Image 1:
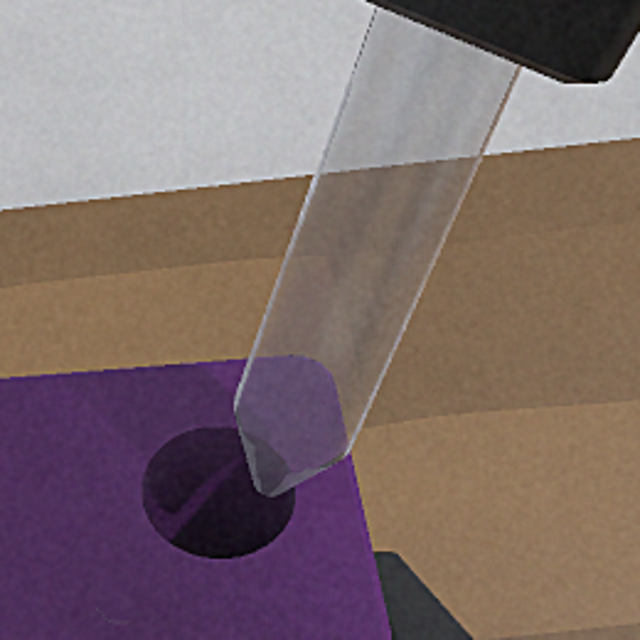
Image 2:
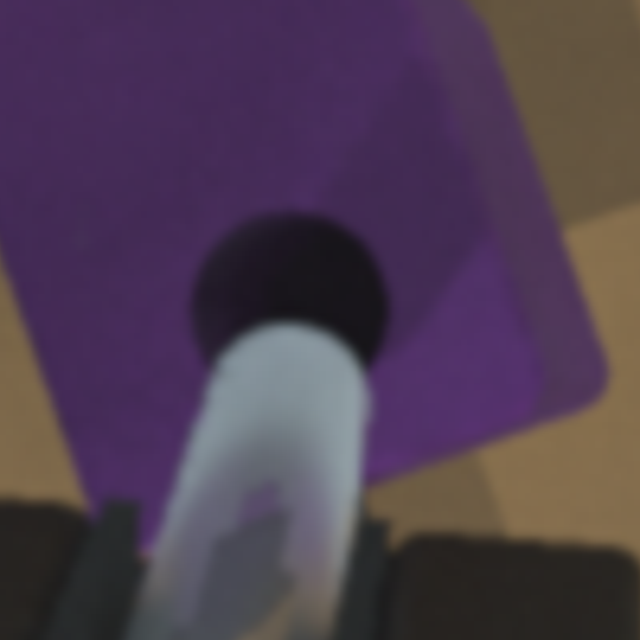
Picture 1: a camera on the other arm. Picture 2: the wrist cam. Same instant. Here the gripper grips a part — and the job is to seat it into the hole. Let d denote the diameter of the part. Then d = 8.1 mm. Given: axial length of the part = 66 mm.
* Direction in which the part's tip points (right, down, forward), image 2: [-0.03, -0.19, 0.98]
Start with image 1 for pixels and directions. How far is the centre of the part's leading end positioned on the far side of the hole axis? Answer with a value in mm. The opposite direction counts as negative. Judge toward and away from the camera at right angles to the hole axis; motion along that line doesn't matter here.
-0.3
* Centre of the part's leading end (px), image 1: (268, 483)
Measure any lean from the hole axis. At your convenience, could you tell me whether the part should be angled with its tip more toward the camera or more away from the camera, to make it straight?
Away
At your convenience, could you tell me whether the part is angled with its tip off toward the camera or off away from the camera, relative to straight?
Toward
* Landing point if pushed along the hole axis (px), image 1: (267, 495)
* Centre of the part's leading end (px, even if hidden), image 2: (294, 373)
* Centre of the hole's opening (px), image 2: (289, 309)
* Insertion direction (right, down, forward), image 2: [0.05, 0.03, 1.00]
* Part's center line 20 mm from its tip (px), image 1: (348, 284)
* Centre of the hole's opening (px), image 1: (218, 490)
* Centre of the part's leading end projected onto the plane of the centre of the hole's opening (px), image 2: (297, 373)
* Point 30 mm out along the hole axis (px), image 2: (199, 298)
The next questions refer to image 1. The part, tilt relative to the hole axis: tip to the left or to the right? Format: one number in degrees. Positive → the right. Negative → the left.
-13
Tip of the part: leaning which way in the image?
Left
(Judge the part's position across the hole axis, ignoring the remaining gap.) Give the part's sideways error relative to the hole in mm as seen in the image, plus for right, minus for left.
+3.4 mm
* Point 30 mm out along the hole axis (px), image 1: (212, 176)
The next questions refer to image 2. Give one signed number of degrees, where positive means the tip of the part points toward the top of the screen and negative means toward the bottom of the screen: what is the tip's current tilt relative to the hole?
12
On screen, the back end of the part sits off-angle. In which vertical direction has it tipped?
Down
